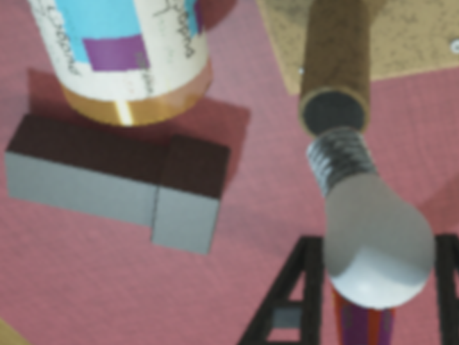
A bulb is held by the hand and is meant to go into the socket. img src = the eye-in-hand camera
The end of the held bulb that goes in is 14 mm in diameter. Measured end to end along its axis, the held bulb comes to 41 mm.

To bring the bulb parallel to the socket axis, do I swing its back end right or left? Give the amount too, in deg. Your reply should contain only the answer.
left, 21.7 deg
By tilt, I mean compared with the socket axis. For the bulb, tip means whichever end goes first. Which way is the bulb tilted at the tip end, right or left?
Left
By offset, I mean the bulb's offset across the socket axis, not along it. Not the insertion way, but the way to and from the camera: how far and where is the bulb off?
3.5 mm too far from the camera
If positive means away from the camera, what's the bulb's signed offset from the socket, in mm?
+3.5 mm
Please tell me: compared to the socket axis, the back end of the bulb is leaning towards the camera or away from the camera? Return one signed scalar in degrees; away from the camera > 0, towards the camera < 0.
13.7
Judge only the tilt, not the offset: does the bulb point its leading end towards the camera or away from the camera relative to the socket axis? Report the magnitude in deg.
towards, 13.7 deg
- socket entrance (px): x=334, y=117
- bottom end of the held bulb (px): x=334, y=145
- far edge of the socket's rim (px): x=332, y=142
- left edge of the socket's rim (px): x=302, y=114
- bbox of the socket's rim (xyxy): [302, 90, 365, 142]
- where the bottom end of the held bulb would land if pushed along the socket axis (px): x=335, y=129
